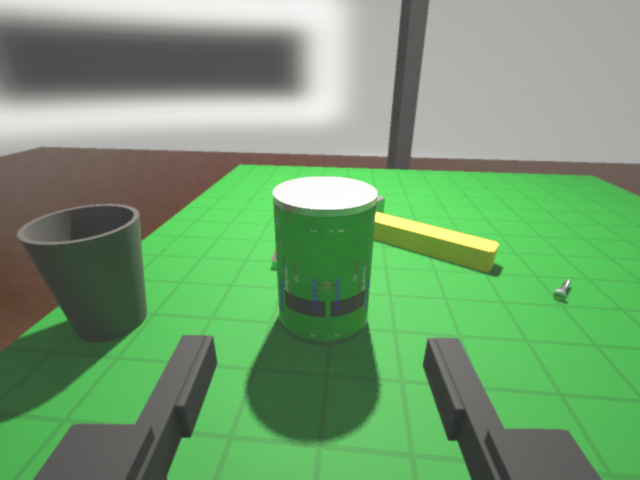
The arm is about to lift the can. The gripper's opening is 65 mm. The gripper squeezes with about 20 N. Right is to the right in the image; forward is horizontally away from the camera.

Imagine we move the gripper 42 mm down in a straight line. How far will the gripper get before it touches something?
All the way
